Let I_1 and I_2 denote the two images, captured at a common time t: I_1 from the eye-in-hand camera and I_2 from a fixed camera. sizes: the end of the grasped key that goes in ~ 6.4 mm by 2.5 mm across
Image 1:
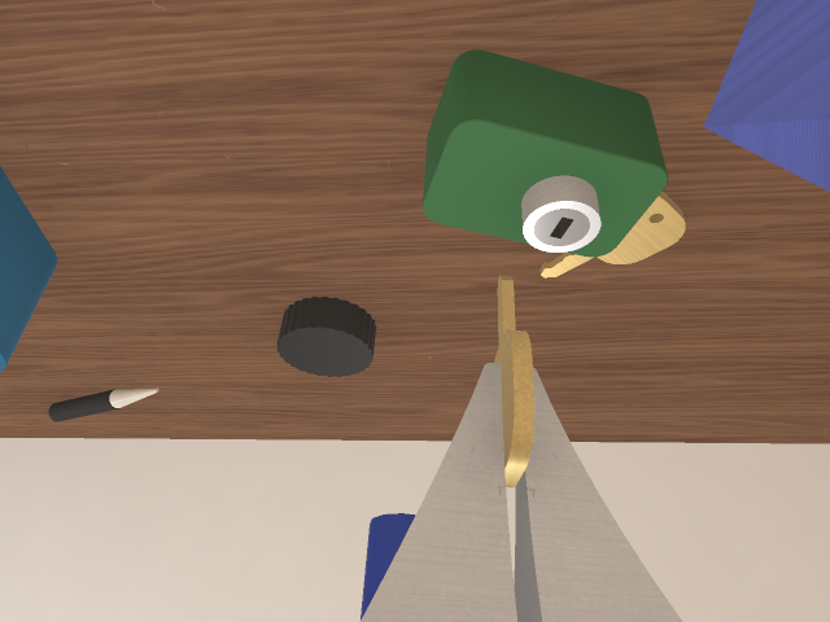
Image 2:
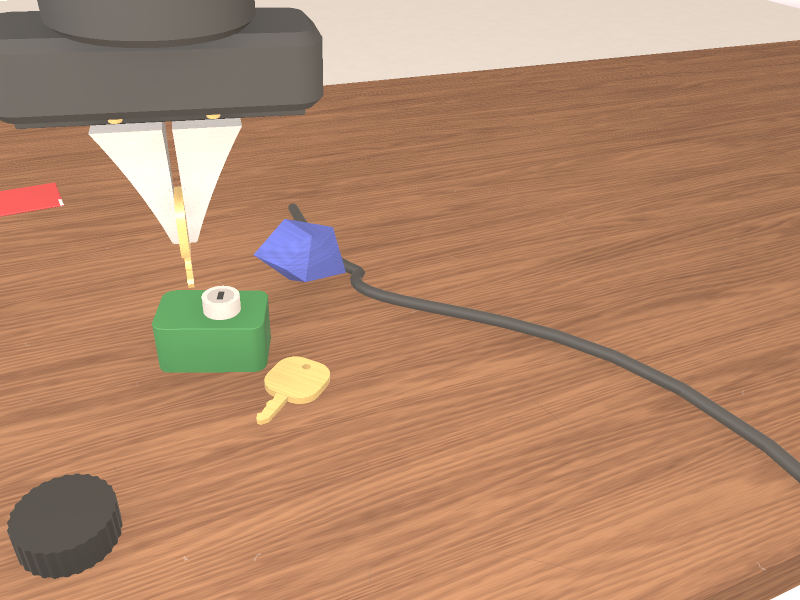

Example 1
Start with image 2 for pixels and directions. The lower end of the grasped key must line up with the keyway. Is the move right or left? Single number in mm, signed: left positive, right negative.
-12.2
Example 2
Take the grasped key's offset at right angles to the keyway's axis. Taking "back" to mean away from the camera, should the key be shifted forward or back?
back
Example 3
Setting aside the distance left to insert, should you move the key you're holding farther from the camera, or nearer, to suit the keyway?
Farther
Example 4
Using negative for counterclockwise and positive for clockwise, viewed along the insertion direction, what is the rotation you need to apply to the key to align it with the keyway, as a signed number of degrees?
+11°
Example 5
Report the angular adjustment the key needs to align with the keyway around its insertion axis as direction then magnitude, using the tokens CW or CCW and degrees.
CW 11
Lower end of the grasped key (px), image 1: (504, 278)
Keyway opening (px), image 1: (561, 228)
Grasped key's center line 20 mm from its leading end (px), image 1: (507, 355)
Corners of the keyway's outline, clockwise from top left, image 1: (562, 216), (574, 219), (560, 238), (549, 236)
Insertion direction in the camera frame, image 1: [0.06, -0.81, 0.58]
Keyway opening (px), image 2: (220, 295)
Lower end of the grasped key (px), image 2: (191, 286)
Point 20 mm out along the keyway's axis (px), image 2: (216, 258)
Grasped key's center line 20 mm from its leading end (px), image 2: (186, 247)
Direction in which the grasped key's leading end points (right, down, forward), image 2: [-0.04, 0.83, 0.55]
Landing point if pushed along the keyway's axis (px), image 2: (194, 306)
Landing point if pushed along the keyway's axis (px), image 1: (503, 242)
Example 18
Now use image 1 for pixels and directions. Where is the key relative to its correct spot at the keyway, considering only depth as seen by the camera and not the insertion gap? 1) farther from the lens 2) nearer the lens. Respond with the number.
1
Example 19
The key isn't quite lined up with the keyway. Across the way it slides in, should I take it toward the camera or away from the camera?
toward
